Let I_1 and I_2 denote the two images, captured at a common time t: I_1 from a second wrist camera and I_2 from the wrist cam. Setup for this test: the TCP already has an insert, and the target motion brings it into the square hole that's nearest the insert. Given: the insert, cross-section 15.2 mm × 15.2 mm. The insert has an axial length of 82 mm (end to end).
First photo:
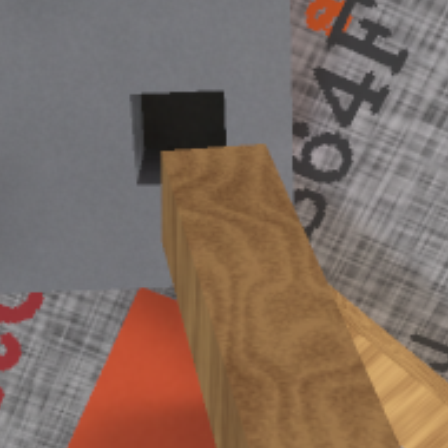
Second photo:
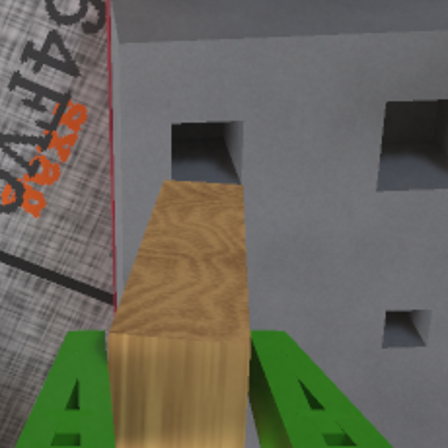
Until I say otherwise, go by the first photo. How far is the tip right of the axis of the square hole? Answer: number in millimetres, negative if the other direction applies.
5.6

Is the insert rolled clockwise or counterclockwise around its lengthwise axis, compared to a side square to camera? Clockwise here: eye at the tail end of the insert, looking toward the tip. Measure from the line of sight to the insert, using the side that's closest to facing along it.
clockwise

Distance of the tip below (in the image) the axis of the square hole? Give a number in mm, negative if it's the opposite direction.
0.6

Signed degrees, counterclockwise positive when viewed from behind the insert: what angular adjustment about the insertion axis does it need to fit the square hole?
+2

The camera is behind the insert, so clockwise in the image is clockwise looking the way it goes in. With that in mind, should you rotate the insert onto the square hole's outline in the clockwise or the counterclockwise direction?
Rotate it in the counterclockwise direction.

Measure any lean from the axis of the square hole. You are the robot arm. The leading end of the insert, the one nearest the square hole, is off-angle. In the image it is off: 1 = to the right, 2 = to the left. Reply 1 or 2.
2

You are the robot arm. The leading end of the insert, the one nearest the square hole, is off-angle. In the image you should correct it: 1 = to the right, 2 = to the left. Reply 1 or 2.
1

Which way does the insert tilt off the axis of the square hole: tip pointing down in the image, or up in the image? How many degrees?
16° up

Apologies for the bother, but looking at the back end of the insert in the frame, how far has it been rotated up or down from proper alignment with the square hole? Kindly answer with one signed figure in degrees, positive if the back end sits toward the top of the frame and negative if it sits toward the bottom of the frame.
-16°
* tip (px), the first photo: (212, 192)
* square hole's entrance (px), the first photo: (179, 138)
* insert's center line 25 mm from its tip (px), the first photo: (247, 295)
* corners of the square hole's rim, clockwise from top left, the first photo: (129, 94), (224, 90), (227, 181), (136, 185)
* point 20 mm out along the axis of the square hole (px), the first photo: (176, 169)
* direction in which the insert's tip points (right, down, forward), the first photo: [-0.18, -0.61, 0.77]
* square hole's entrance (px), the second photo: (207, 154)
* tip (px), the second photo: (201, 220)
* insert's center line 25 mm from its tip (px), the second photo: (196, 257)
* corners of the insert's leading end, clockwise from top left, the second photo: (163, 179), (243, 184), (238, 261), (160, 255)
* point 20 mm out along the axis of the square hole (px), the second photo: (221, 197)
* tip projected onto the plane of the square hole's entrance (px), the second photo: (182, 152)
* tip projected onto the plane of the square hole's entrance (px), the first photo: (212, 142)
